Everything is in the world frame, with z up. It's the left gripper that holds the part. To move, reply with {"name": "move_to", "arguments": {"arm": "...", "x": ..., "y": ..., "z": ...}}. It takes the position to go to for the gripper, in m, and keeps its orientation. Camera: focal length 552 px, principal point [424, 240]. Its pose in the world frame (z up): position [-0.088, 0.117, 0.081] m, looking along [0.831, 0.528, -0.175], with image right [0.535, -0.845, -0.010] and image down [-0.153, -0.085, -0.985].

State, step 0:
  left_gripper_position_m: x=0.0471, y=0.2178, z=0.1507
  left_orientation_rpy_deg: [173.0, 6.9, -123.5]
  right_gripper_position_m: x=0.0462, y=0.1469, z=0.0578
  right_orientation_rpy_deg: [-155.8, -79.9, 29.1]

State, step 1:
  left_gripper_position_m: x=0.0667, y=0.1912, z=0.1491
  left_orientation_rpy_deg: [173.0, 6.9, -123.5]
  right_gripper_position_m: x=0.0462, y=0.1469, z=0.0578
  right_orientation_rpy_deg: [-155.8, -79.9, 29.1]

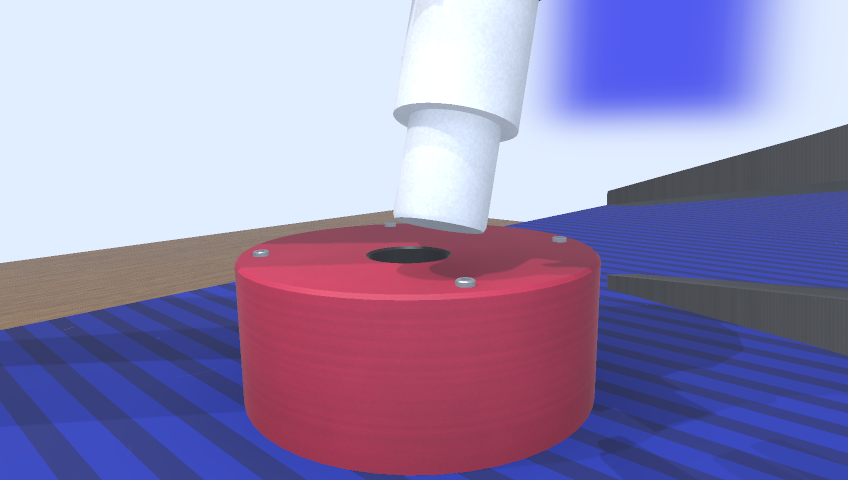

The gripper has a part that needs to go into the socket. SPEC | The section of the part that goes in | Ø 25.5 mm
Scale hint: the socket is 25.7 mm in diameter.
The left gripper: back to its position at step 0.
{"name": "move_to", "arguments": {"arm": "left", "x": 0.0471, "y": 0.2178, "z": 0.1507}}
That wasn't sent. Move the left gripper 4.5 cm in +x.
{"name": "move_to", "arguments": {"arm": "left", "x": 0.1117, "y": 0.1912, "z": 0.1491}}
